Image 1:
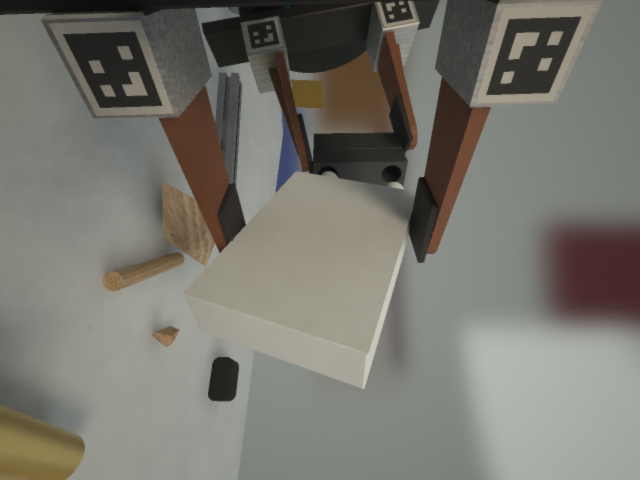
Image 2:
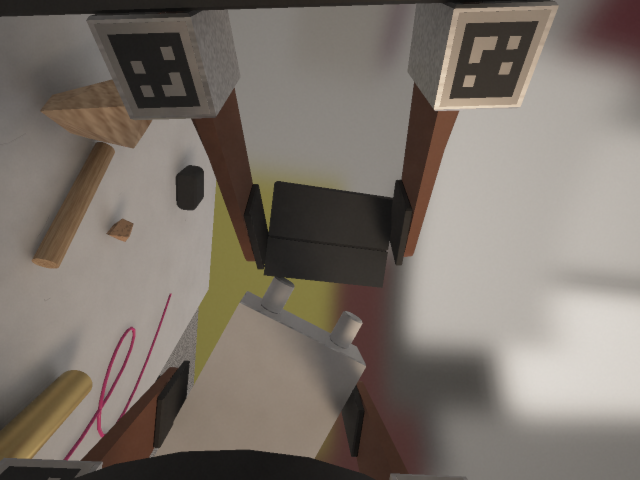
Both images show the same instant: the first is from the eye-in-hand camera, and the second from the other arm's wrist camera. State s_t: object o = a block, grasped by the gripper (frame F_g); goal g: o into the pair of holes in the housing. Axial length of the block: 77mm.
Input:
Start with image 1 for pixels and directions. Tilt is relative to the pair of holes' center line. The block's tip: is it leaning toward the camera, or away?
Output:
away
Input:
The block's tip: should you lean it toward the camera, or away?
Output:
toward
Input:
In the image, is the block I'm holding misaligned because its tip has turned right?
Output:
Yes
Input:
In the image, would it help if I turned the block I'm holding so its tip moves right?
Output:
No
